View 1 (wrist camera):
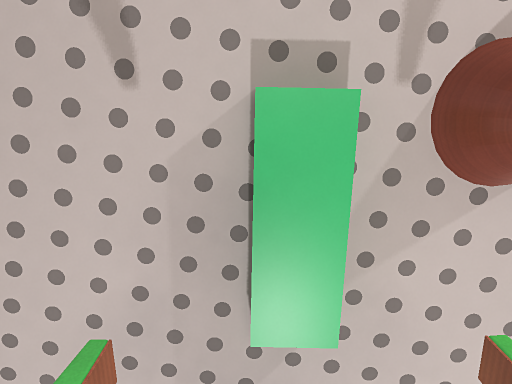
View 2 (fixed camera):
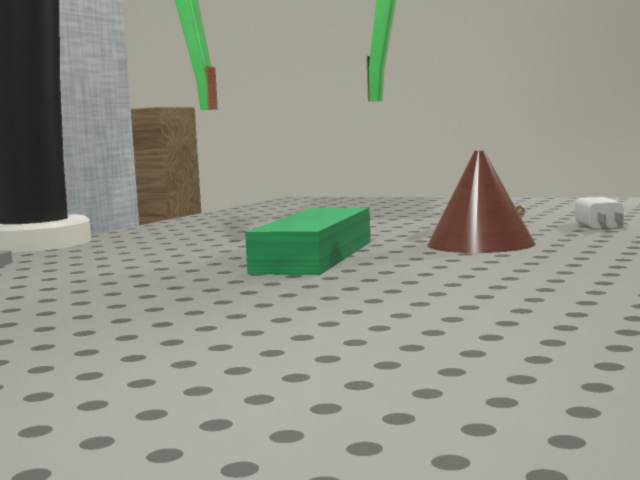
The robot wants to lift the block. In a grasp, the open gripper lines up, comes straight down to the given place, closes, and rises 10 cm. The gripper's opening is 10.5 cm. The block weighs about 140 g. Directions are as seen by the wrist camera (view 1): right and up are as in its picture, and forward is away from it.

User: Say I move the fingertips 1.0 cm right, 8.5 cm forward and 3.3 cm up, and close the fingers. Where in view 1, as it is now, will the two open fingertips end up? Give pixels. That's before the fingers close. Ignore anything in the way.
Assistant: [196, 221] and [398, 219]

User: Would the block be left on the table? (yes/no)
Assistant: no

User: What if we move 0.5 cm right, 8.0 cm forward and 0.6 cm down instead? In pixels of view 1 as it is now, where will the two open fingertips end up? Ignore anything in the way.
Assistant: [186, 298] and [392, 296]

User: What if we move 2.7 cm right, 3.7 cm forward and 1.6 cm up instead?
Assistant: [220, 276] and [491, 272]

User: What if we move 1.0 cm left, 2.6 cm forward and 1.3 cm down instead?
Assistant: [116, 363] and [409, 360]

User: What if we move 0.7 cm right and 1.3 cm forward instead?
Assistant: [153, 341] and [478, 338]

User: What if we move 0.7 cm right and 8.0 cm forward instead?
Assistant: [190, 287] and [397, 285]
